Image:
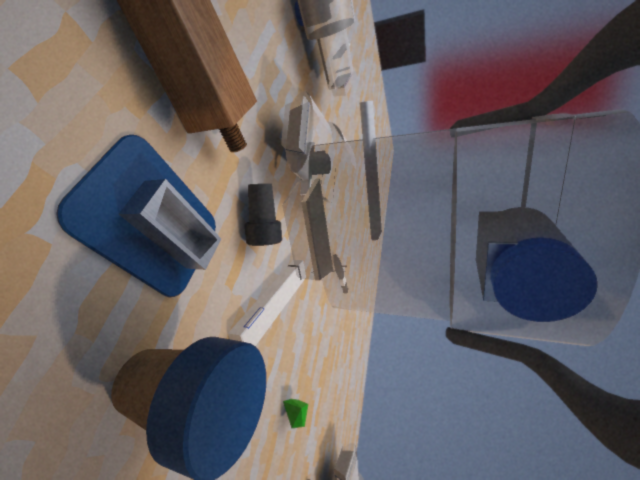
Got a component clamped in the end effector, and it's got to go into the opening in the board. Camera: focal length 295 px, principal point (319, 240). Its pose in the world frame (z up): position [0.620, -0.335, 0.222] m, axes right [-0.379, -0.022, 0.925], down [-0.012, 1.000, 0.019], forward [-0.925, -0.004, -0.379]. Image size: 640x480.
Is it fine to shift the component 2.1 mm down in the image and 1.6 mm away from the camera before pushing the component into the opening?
No. That move goes the wrong way. Turn the component 29.8 degrees counterclockwise, as seen from its back end. Move the component 2.1 mm up in the image and 1.6 mm away from the camera. Then slide it straight in.

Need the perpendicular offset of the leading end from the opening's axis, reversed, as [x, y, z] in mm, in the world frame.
[-1.5, -2.2, 0.0]

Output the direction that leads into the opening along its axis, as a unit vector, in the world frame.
[0.00, 0.00, -1.00]

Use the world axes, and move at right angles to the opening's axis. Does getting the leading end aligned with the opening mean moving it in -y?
Yes
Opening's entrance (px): (187, 228)
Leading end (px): (297, 234)
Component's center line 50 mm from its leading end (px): (455, 236)
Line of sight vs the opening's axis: 43.6 degrees
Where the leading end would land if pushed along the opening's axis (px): (184, 233)
